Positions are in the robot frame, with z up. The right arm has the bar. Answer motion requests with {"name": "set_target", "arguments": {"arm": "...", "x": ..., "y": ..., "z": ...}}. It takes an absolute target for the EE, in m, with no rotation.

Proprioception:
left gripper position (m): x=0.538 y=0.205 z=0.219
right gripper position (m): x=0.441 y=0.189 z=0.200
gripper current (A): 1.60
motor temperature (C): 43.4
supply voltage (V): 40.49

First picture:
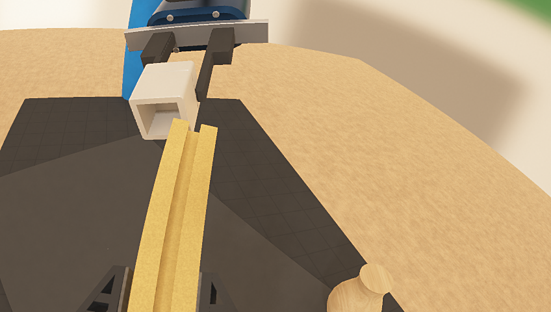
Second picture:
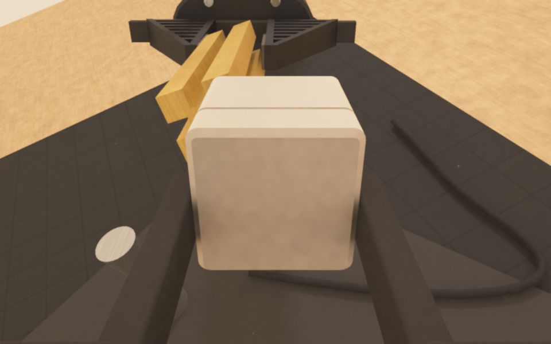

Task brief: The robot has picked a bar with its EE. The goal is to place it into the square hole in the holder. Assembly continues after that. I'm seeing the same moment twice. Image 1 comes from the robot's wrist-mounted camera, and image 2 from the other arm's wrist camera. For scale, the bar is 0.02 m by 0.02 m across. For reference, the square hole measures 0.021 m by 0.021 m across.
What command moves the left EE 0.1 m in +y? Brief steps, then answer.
Now at x=0.538 y=0.205 z=0.219
Move by x=0.000 y=0.100 z=0.000
x: 0.538 + 0.000 = 0.538
y: 0.205 + 0.100 = 0.305
z: 0.219 + 0.000 = 0.219
Answer: {"name": "set_target", "arguments": {"arm": "left", "x": 0.538, "y": 0.305, "z": 0.219}}
